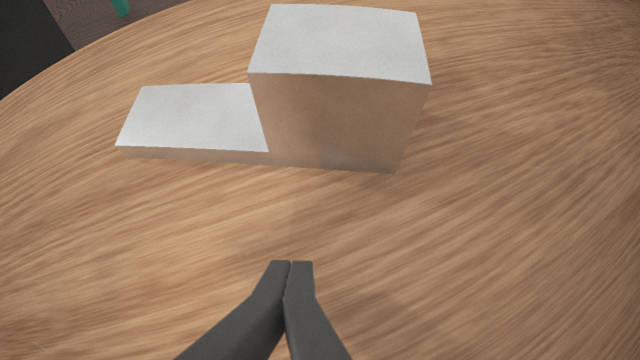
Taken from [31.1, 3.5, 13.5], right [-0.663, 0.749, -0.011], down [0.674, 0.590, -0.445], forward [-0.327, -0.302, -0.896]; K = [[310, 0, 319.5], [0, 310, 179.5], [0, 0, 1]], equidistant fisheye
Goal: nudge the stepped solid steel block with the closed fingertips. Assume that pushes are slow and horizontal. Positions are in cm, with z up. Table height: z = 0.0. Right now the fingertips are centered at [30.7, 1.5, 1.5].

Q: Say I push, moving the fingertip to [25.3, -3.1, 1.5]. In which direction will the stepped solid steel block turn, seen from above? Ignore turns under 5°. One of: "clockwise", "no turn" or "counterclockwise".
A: no turn

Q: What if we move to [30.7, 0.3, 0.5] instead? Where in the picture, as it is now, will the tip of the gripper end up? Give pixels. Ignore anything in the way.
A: [273, 263]
